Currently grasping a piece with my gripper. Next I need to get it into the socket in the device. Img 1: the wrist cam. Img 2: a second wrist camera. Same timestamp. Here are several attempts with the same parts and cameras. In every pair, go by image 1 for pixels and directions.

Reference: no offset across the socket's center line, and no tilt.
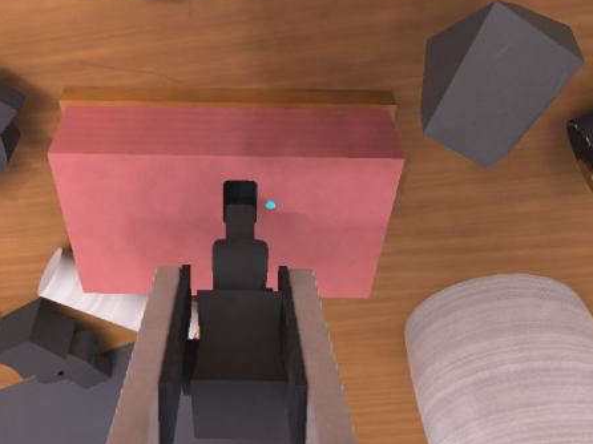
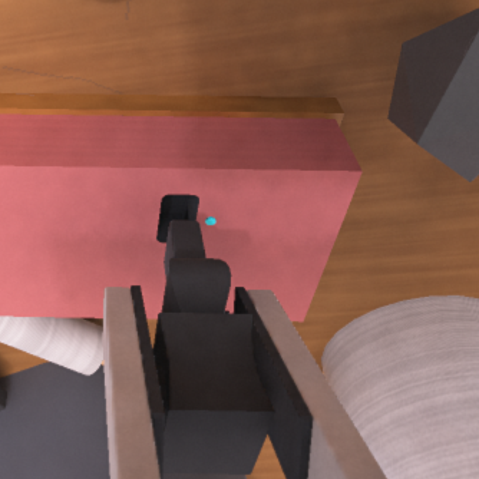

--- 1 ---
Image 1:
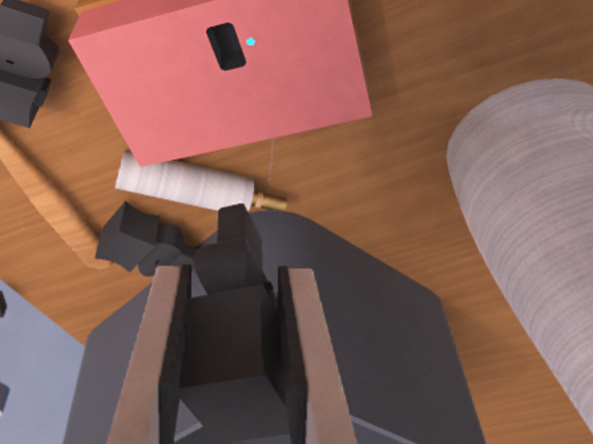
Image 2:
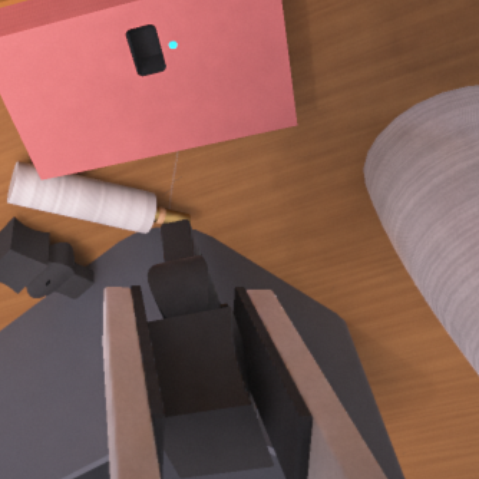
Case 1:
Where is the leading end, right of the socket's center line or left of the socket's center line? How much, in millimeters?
right, 4.1 mm

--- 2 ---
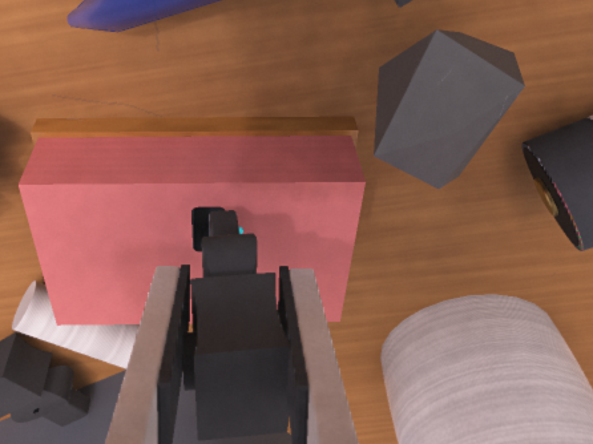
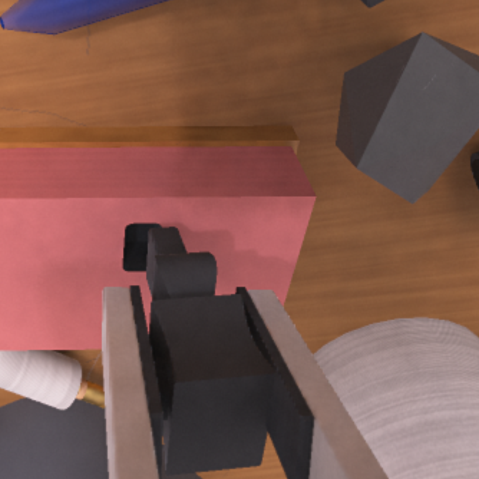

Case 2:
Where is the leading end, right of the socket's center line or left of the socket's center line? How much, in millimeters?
right, 2.9 mm

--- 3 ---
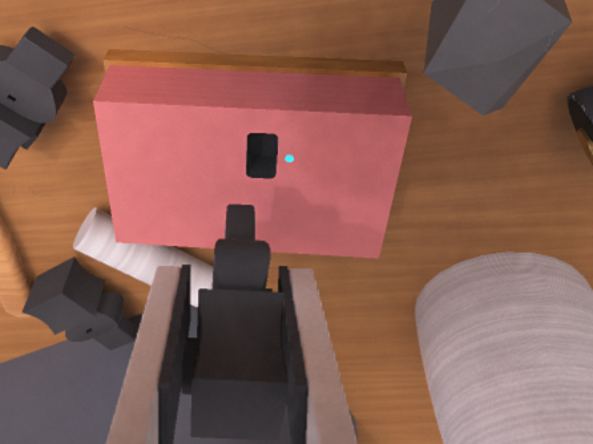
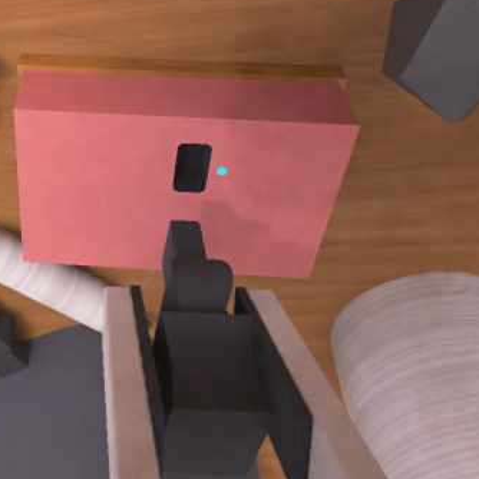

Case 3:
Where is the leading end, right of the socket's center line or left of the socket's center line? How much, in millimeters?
left, 4.1 mm

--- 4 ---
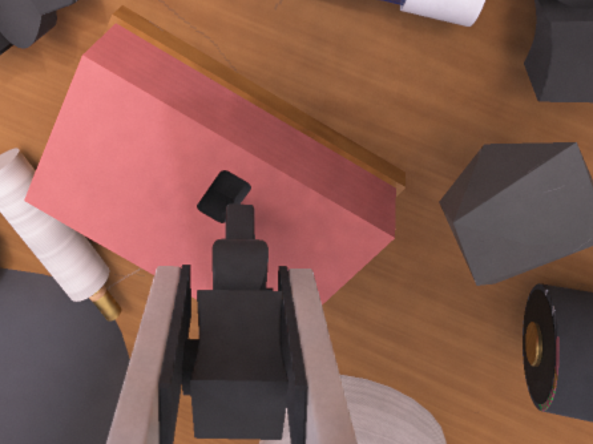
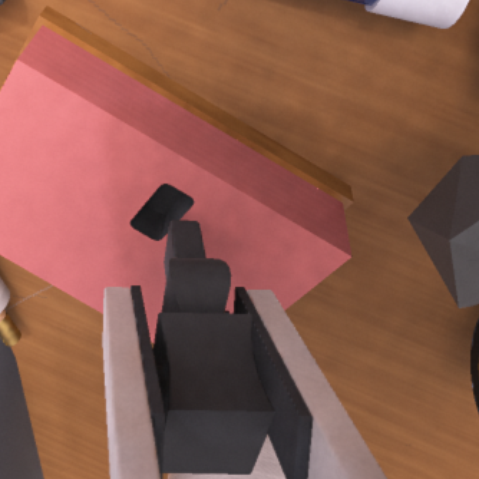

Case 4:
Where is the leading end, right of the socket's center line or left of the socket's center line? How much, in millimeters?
right, 5.1 mm

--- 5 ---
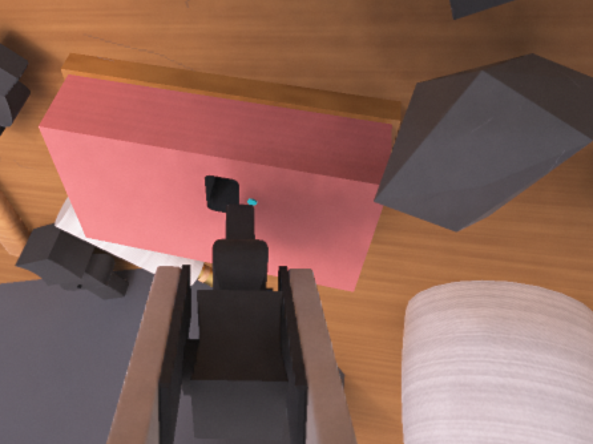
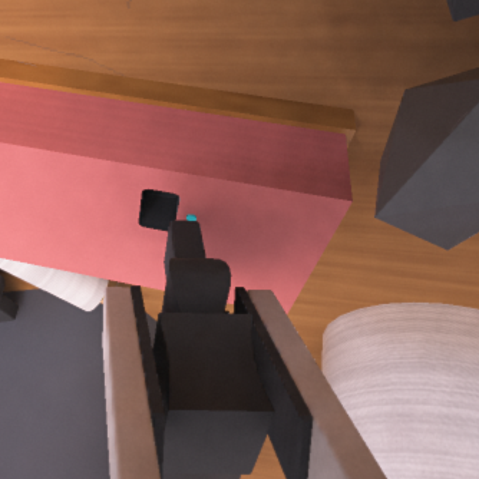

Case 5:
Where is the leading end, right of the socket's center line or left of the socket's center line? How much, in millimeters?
right, 4.9 mm
